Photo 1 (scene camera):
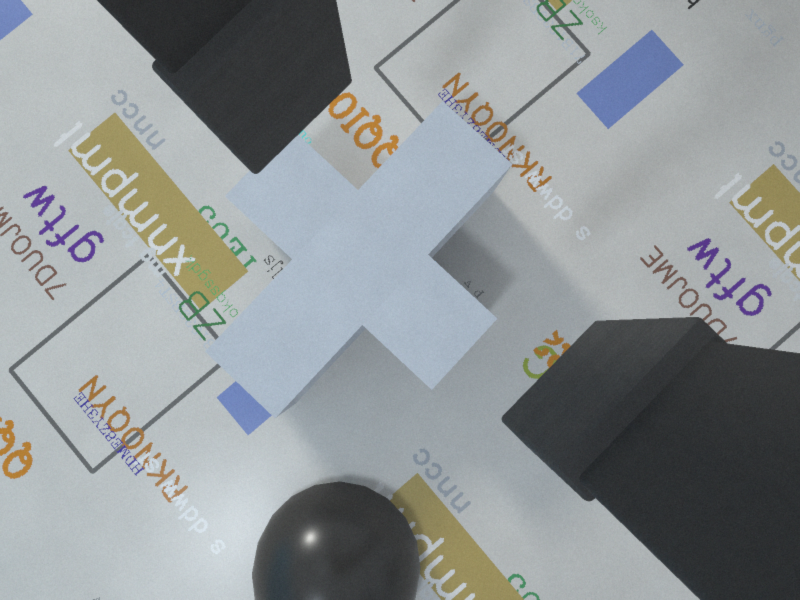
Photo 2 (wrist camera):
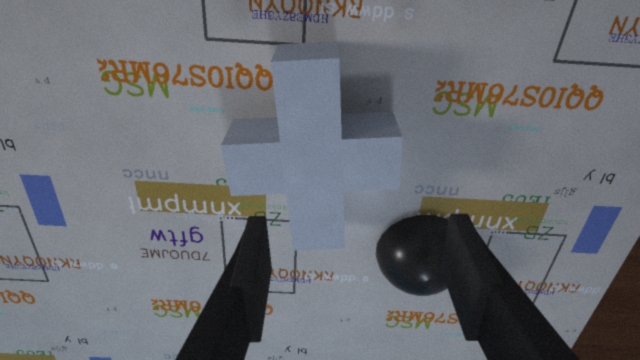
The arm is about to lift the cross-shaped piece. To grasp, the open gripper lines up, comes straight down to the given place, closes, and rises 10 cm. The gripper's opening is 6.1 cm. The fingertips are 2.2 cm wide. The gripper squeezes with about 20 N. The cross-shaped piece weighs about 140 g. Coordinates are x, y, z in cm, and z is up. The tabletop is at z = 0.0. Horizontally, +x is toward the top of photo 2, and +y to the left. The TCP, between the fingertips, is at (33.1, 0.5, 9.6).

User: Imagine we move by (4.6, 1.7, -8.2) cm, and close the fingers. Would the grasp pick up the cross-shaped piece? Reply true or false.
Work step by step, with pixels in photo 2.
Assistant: Open fingertips: (246, 50) and (378, 47)
Their height above the table: 1.4 cm
Way in: clear.
The fingers overlap it by 1.7 cm from their tips.
Width at the pads: 2.8 cm
Once gripped, the pads press on it head-on.
Weight: about 140 g
Center of mass: (313, 152), 5.0 cm horizontally from the middle of where it's gripped
The pads can hold that.
Answer: true
